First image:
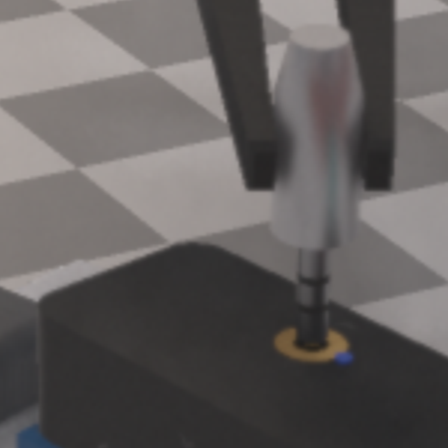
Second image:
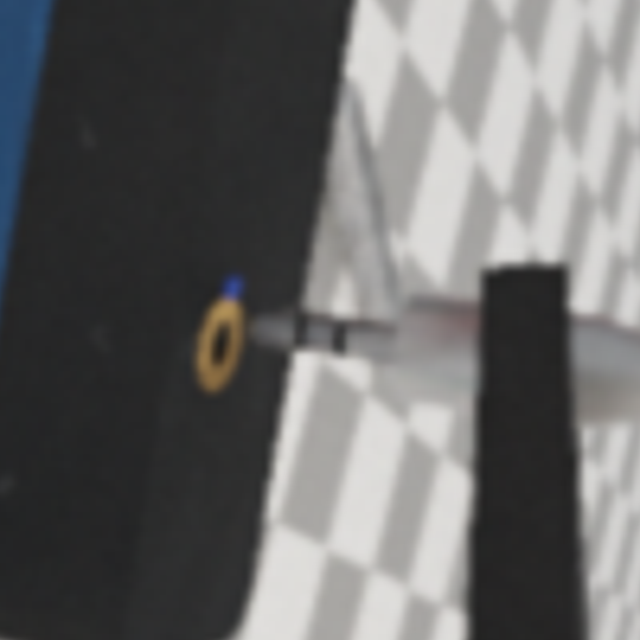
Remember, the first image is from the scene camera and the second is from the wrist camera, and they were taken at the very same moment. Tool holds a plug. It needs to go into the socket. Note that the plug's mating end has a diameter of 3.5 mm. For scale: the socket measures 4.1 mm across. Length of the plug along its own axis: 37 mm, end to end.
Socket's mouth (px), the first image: (311, 344)
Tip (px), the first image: (311, 340)
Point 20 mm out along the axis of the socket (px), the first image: (314, 180)
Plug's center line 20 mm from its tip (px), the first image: (316, 179)
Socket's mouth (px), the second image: (220, 343)
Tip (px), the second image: (255, 324)
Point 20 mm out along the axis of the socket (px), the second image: (440, 386)
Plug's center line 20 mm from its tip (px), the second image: (478, 356)
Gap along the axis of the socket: 2.0 mm
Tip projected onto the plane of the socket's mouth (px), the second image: (234, 320)
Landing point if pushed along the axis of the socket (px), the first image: (311, 356)

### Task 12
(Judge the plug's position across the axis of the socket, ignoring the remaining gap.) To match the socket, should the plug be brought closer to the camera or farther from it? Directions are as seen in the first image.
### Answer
Farther

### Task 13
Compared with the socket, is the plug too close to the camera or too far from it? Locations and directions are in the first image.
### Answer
Too close

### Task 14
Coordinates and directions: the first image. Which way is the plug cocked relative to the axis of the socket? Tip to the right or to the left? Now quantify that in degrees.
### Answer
Left, 0.4°

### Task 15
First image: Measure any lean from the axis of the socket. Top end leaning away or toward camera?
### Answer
toward

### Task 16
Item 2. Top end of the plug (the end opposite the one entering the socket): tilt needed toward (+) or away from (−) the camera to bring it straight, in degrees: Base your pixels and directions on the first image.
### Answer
-3.1°
